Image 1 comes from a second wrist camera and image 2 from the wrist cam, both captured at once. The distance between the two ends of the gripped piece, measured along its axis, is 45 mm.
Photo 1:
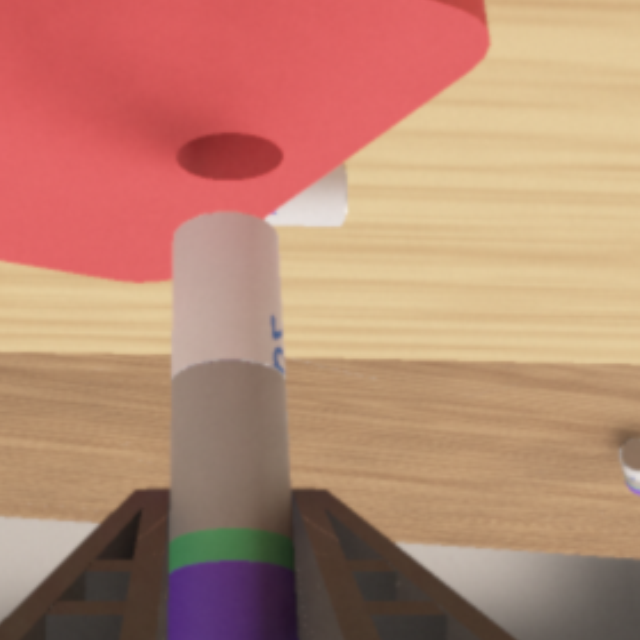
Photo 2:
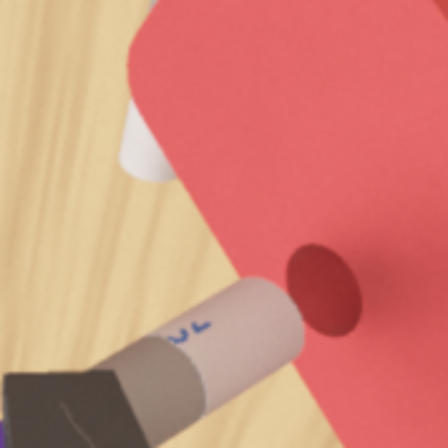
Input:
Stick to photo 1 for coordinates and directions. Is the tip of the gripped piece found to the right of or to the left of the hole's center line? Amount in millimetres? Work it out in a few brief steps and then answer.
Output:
Leading end at (225, 235), hole at (229, 157)
Gap along the axis ≈ 9.1 mm
Pushed straight in, it lands at (224, 154)
Its miss has a component of 5.1 px to the left
Scale that way ≈ 9.62 px/mm
Offset = 5.1 / 9.62 = 0.5 mm
Answer: 0.5 mm left
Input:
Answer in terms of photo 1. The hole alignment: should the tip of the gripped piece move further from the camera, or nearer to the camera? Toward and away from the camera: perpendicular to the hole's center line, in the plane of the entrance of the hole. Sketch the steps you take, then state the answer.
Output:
Photo 1: leading end at (225, 235), hole at (229, 157)
Photo 2: leading end at (266, 319), hole at (322, 290)
Let g be the gap along the axis, d the offset away from photo 1's camera, and s the offset to the right in photo 1
s ≈ -0.5 mm
In photo 1 it looks 7.8 mm out along the axis: 0.89 g + 0.45 d = 7.8
In photo 2 it looks 0.4 mm across the axis (down is positive): -0.79 d + 0.61 s = 0.4
Solving: g = 9.2 mm, d = -0.9 mm
Answer: Further
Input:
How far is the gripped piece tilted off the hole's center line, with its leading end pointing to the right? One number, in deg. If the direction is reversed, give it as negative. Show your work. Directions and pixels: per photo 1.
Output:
Leading end at (225, 235)
30 mm back along its center line: (231, 546)
If it were straight, that would be at (230, 555)
The difference has a component of 1.6 px to the right
At about 11.7 px/mm, that's 1.6 / 11.7 = 0.1 mm
Its tail end leans asin(0.1 / 30) = 0° that way
Answer: 0
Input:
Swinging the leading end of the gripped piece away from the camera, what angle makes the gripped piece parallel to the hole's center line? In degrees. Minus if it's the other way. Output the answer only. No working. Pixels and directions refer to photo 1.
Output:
-7
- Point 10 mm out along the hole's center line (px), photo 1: (231, 247)
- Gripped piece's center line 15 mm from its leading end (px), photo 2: (170, 378)
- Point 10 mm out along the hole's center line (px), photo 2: (254, 321)
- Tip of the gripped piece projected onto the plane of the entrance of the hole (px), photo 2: (329, 291)
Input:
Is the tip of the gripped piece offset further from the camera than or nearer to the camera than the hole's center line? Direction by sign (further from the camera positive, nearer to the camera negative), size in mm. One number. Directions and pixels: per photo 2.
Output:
-1.0
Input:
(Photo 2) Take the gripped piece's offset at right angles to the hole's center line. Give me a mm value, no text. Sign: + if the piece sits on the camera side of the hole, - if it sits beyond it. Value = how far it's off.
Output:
1.0
